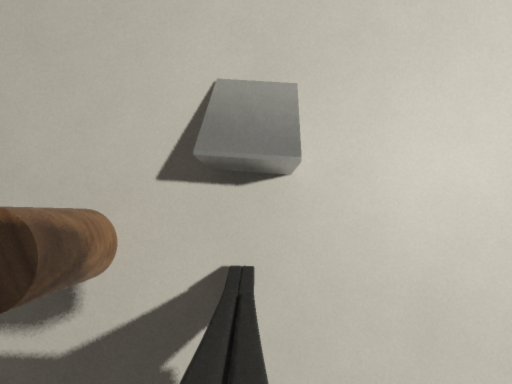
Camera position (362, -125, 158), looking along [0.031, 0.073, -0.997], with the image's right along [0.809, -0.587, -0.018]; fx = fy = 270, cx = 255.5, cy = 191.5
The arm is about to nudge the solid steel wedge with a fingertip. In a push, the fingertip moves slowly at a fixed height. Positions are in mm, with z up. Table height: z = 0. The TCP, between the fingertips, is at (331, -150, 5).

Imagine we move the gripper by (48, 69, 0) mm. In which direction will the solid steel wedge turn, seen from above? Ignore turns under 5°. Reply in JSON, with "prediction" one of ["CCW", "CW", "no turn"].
{"prediction": "CW"}

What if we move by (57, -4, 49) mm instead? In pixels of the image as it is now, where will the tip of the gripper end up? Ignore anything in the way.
(359, 233)
